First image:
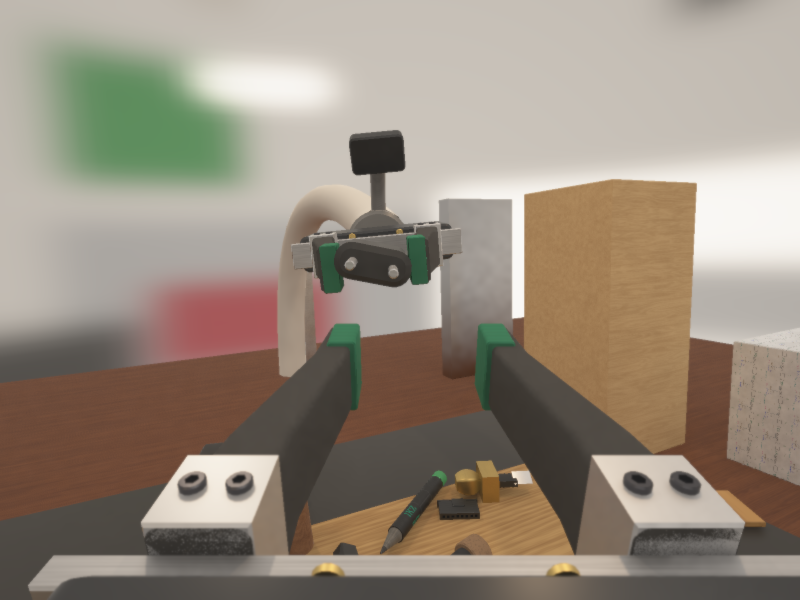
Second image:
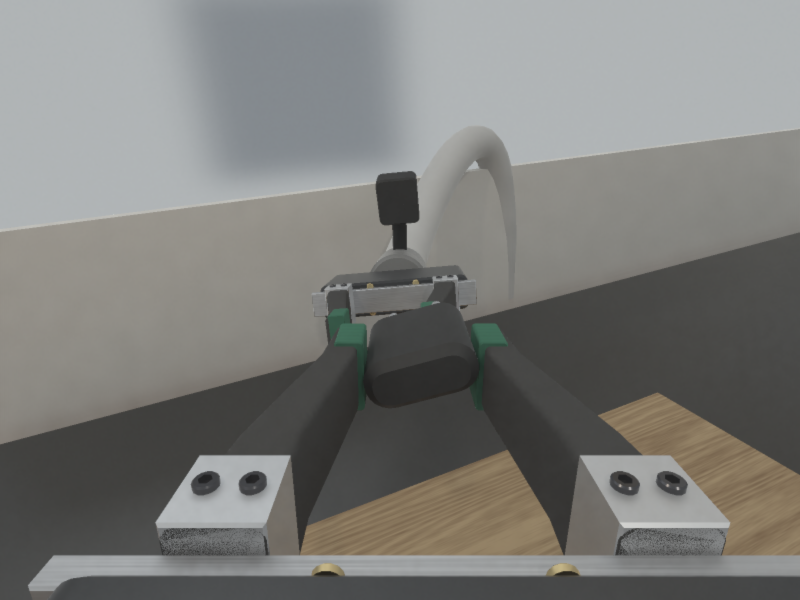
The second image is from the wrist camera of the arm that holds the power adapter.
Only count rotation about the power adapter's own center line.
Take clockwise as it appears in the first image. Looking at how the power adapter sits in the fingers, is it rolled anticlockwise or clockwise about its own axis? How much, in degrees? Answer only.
clockwise, 17 degrees
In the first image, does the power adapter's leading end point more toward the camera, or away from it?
toward
